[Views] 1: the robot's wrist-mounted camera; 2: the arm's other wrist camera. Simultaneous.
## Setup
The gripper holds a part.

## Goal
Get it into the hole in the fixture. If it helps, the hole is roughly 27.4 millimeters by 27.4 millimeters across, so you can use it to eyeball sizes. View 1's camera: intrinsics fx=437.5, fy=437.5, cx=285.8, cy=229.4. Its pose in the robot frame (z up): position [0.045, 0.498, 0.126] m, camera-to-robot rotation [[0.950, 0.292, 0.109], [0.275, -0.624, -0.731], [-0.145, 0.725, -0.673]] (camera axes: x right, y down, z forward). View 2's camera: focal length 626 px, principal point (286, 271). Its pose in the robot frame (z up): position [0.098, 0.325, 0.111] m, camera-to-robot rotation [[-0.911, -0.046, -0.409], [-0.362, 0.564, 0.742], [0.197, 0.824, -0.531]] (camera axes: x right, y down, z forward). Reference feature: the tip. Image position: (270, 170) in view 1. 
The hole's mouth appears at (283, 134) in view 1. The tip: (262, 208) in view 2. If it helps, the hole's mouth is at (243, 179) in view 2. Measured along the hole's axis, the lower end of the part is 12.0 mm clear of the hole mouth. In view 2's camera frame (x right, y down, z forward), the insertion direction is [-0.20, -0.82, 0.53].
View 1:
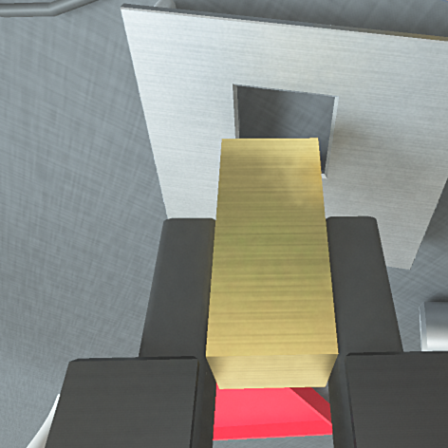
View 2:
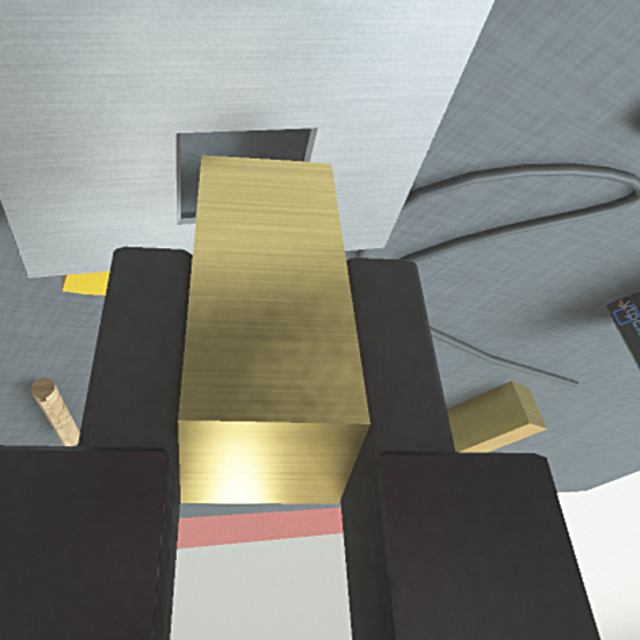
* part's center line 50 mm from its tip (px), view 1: (272, 341)
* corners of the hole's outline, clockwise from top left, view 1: (236, 87), (334, 98), (324, 175), (239, 165)
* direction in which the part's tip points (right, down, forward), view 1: [-0.03, -0.84, 0.55]
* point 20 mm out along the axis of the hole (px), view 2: (258, 251)
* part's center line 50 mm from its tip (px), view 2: (266, 423)
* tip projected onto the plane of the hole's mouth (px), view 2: (252, 166)
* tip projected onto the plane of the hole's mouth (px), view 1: (277, 145)
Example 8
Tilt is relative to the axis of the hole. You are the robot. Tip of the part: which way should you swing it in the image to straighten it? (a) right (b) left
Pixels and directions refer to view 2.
b
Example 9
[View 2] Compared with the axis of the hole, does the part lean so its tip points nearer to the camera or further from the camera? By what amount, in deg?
further, 12°
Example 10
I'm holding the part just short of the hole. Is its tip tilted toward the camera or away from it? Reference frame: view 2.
Away from the camera.
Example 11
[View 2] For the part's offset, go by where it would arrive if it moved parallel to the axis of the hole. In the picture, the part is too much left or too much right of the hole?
Too much right
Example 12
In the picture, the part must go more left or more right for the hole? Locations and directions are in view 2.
More left
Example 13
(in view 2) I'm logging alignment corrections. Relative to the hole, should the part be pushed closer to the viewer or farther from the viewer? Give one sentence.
It should be pushed farther from the viewer.
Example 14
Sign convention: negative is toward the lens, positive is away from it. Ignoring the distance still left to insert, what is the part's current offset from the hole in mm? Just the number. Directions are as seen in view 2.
-4
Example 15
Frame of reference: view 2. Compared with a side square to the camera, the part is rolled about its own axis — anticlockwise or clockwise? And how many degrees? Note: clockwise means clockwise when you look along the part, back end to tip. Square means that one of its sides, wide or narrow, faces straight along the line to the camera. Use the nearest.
clockwise, 5°
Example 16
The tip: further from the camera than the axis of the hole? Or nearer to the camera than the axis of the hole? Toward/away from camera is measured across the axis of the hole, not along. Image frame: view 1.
further
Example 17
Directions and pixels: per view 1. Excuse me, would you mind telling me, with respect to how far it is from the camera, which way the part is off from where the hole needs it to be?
Too far from the camera
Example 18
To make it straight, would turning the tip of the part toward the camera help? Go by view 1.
No
